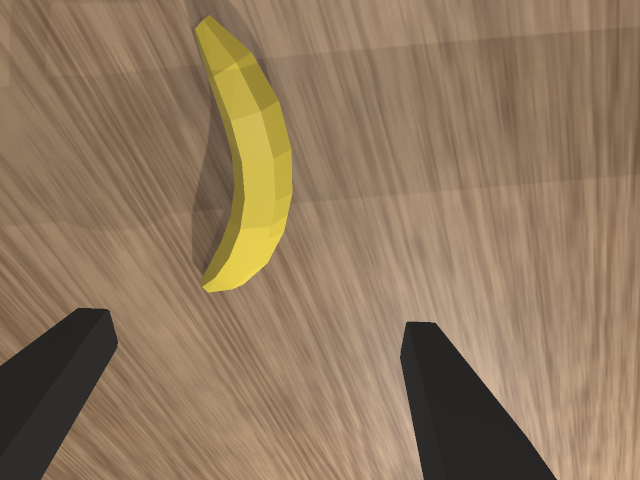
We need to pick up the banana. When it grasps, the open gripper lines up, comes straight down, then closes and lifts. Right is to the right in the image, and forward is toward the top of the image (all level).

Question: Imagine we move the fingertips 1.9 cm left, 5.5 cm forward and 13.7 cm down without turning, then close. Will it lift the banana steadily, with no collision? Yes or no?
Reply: No
